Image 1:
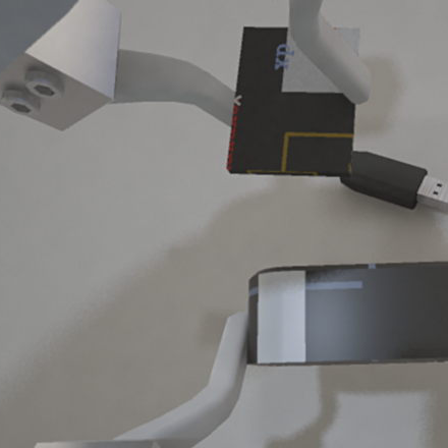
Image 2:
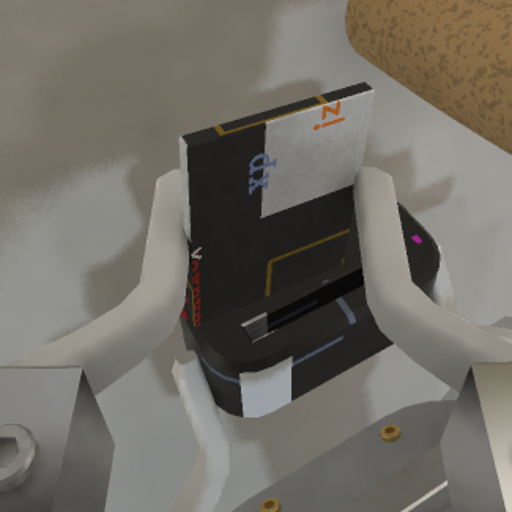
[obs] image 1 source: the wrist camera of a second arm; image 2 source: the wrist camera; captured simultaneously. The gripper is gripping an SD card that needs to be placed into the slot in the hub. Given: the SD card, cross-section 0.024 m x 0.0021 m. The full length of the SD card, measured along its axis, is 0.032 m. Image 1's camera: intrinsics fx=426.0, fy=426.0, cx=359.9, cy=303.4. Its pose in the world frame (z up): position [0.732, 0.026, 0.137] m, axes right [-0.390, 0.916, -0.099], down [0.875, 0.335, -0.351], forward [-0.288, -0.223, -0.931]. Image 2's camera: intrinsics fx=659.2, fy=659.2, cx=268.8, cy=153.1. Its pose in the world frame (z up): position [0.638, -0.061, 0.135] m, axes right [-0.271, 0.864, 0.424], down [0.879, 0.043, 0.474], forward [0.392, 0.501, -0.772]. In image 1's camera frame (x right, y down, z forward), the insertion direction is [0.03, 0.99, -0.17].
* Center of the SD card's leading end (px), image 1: (288, 173)
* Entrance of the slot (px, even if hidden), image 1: (350, 271)
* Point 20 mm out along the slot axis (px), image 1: (348, 176)
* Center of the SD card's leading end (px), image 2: (269, 289)
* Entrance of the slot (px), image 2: (311, 300)
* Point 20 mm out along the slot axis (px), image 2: (315, 226)
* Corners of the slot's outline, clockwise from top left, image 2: (243, 325), (365, 264), (375, 276), (252, 340)
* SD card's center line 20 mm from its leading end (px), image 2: (276, 188)
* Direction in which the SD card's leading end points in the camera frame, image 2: [-0.05, 0.76, 0.65]
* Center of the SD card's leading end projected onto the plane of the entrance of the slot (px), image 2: (270, 354)
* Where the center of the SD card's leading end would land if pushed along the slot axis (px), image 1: (288, 266)
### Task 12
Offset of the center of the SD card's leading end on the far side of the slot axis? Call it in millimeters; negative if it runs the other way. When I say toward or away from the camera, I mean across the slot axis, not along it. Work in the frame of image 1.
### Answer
-4.0
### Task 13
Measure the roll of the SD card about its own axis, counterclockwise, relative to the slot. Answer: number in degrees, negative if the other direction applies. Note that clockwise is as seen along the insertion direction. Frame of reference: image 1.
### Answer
-1
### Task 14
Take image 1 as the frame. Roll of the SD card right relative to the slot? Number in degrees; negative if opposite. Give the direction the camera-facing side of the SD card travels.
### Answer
-1
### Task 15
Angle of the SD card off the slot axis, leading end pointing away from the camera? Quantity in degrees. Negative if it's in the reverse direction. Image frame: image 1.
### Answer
-1
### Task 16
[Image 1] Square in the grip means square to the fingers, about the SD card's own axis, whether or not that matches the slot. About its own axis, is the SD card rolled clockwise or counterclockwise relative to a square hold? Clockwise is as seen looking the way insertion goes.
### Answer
Counterclockwise
